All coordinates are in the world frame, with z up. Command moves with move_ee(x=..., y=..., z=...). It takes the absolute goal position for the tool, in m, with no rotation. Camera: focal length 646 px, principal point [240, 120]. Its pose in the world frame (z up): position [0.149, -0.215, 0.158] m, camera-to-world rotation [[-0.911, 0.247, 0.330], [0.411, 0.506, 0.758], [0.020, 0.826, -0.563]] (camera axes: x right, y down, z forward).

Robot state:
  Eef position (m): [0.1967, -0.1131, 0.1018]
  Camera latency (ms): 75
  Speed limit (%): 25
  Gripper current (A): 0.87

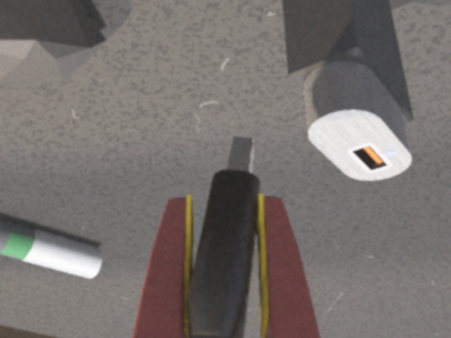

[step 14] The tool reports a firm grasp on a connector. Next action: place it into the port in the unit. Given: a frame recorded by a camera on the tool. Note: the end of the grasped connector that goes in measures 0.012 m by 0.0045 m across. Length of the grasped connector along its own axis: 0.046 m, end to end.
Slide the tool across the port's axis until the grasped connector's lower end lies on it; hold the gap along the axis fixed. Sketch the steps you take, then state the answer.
Now at [0.1967, -0.1131, 0.1018]
Move by [-0.0207, 0.0350, 0.0000]
x: 0.1967 - 0.0207 = 0.1760
y: -0.1131 + 0.0350 = -0.0781
z: 0.1018 + 0.0000 = 0.1018
So: move_ee(x=0.1760, y=-0.0781, z=0.1018)
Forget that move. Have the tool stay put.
move_ee(x=0.1967, y=-0.1131, z=0.1018)
